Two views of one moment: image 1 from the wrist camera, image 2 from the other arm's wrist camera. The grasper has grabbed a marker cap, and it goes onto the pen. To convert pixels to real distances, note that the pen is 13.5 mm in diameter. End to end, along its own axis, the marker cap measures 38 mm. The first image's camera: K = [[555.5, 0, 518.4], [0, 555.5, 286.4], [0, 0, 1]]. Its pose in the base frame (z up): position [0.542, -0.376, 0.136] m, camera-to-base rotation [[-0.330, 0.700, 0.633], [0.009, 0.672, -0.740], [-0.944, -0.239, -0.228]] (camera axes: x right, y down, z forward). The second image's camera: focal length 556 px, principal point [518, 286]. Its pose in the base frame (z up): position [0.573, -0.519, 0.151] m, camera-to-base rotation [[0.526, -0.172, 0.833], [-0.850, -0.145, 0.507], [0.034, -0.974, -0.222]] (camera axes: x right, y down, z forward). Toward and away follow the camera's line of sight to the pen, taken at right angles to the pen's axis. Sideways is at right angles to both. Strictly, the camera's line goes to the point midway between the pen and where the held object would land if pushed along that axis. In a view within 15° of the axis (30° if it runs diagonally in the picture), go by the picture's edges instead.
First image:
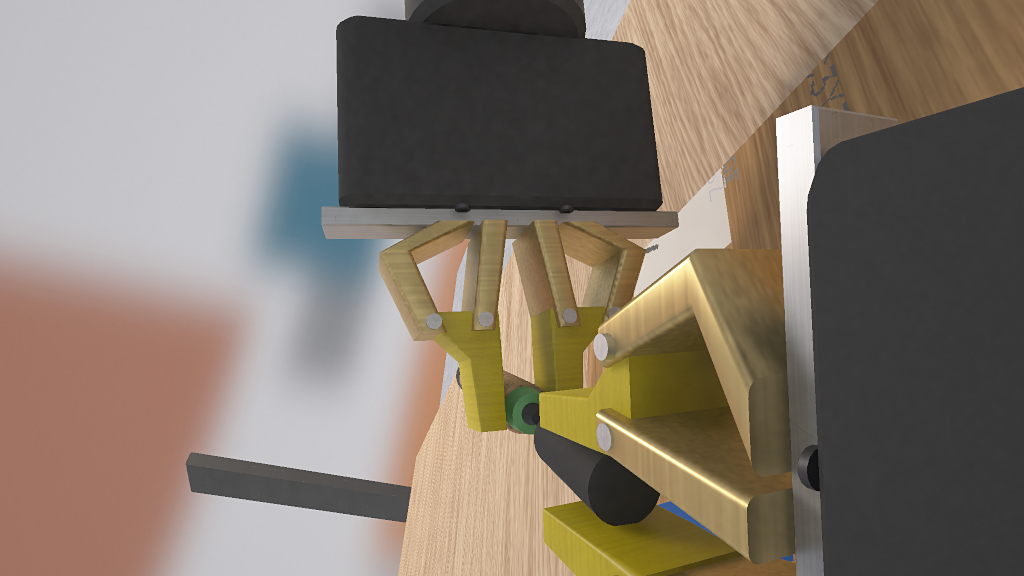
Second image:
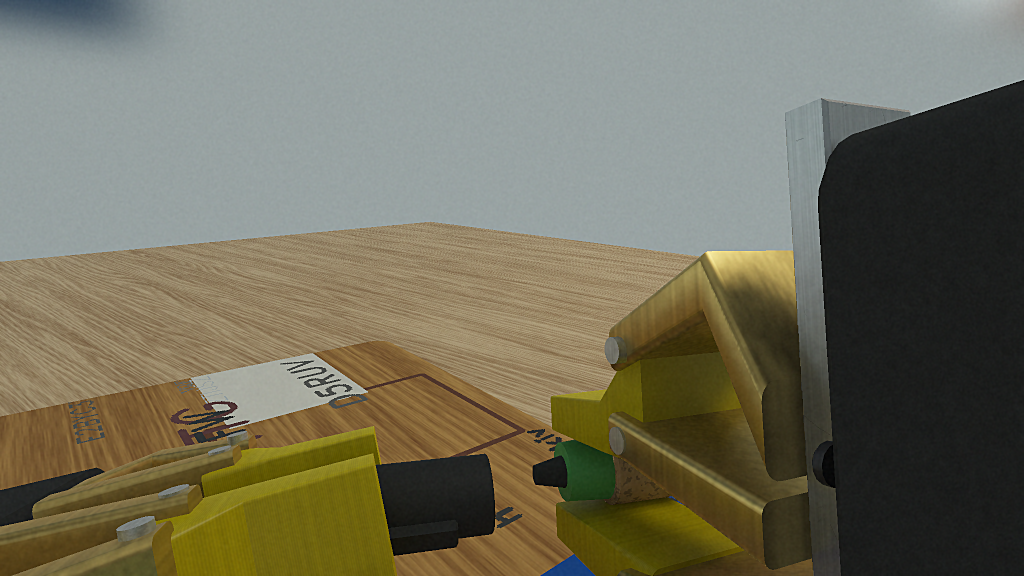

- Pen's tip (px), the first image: [538, 417]
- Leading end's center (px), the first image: [562, 436]
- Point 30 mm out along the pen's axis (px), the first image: [576, 442]
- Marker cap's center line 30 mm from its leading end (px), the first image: [608, 473]
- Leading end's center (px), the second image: [489, 492]
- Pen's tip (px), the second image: [534, 474]
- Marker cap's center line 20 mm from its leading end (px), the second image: [393, 504]
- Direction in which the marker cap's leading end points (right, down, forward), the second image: [0.98, -0.04, 0.21]
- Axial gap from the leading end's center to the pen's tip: 9 mm
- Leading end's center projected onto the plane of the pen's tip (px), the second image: [531, 487]
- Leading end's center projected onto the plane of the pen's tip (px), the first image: [551, 429]

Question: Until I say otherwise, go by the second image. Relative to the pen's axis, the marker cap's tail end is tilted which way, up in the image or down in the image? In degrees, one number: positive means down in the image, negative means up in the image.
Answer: -1

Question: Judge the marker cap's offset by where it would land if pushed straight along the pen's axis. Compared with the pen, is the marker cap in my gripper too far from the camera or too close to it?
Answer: It's too far from the camera.

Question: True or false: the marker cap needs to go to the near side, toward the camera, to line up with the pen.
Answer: True

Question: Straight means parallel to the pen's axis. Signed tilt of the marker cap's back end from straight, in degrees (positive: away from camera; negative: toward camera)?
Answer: +2°

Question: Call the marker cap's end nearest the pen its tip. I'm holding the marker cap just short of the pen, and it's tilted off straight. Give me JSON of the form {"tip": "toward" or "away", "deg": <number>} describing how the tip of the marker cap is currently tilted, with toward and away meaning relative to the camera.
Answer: {"tip": "toward", "deg": 2}

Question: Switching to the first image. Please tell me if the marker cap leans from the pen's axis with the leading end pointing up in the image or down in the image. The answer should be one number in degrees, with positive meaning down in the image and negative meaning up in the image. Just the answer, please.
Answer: -2

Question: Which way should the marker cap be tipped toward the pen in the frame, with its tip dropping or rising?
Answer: dropping
